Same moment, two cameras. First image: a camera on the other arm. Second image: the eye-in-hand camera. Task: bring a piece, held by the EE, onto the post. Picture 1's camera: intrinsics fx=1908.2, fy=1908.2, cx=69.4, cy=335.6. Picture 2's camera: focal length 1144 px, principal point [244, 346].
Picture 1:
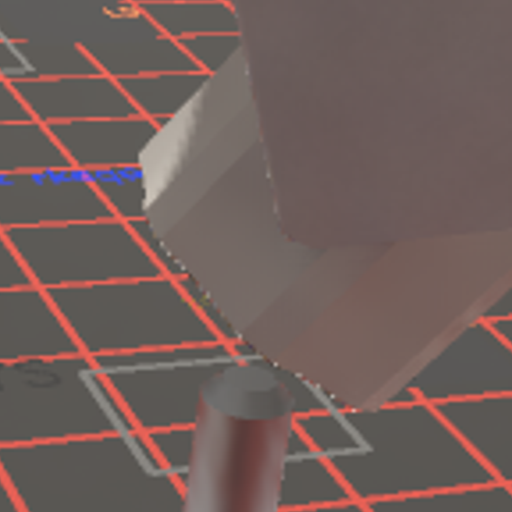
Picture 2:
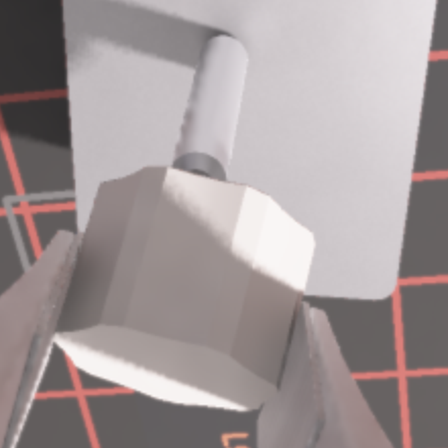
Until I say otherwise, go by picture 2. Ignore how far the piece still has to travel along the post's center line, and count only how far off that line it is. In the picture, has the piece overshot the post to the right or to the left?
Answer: It has overshot to the right.

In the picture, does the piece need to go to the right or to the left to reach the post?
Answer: It needs to go to the left.

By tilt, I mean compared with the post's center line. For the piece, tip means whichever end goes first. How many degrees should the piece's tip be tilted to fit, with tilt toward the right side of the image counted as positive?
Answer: -3°

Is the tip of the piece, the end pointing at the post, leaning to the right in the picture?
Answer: Yes

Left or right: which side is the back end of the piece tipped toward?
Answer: Left

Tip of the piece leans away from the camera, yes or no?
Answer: No

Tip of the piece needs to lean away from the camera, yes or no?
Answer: Yes

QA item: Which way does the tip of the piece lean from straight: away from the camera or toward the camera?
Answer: The tip leans 34° toward the camera.
